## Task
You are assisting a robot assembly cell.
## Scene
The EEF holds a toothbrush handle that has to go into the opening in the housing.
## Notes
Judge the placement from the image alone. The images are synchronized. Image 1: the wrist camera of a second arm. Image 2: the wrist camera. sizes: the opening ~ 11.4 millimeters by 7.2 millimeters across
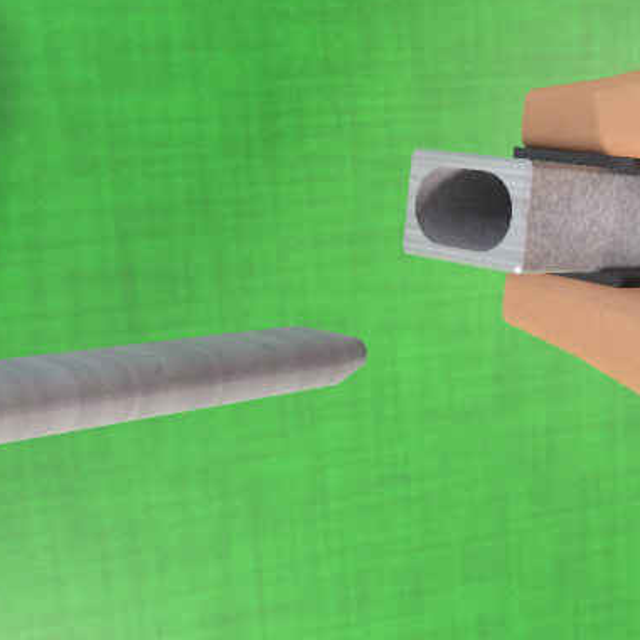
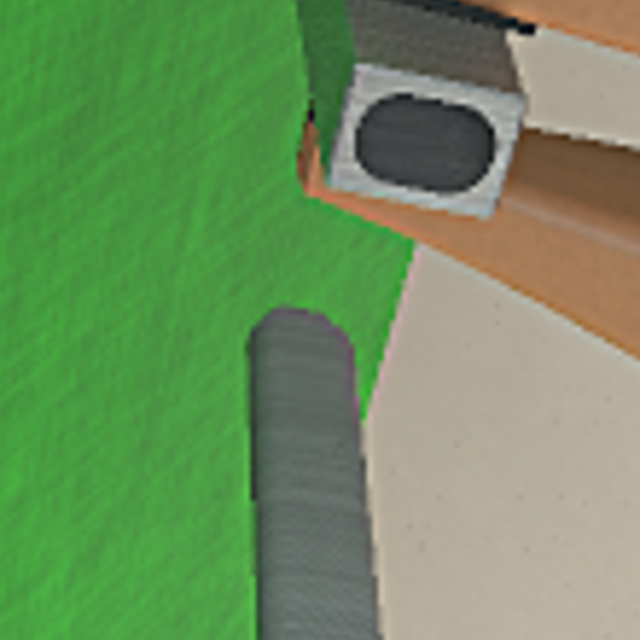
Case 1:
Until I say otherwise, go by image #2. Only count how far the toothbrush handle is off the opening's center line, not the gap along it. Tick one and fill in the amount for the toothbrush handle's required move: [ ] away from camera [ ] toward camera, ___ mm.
Toward camera, 9.6 mm
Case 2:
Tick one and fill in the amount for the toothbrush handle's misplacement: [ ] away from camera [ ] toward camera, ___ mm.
Away from camera, 9.6 mm
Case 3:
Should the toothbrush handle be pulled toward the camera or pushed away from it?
pulled
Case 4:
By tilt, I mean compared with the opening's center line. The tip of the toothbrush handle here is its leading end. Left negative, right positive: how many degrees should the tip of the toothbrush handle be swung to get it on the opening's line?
-2°
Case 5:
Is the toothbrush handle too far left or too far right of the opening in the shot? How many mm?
Left, 12.3 mm
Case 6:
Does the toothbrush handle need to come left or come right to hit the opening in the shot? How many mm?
Right, 12.3 mm
